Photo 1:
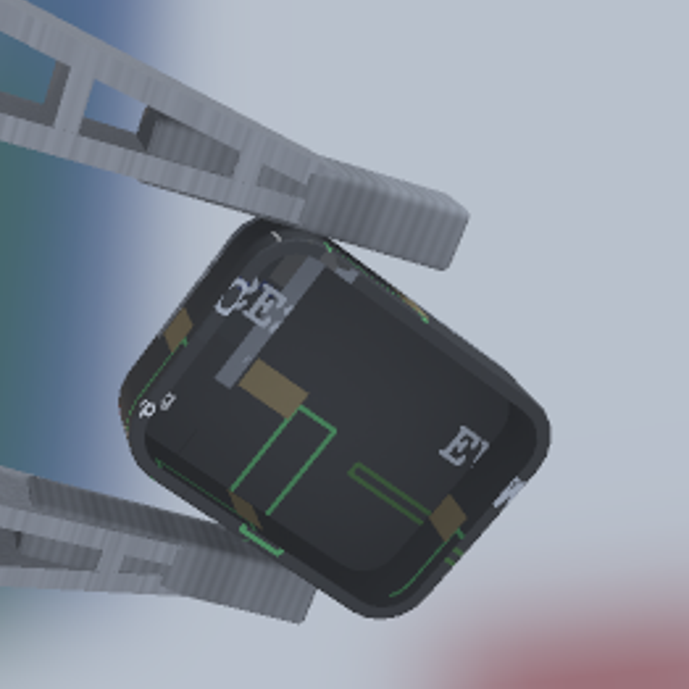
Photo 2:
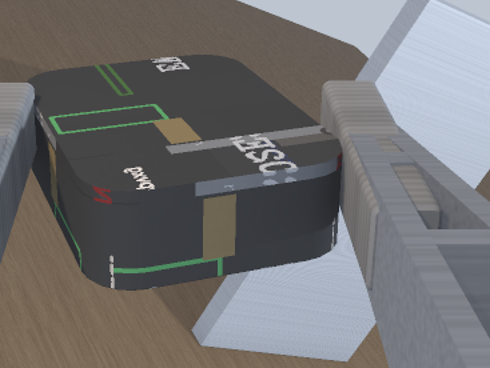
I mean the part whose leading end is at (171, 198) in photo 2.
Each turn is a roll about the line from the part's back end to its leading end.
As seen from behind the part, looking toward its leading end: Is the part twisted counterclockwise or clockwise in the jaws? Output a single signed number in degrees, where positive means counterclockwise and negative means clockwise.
18.5
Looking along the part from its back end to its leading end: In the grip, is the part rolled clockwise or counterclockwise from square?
counterclockwise
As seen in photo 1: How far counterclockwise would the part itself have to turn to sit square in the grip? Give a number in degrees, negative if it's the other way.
18.5
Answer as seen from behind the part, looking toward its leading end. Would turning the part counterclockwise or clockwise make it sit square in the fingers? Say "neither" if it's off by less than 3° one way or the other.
clockwise
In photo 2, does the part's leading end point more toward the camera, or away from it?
away
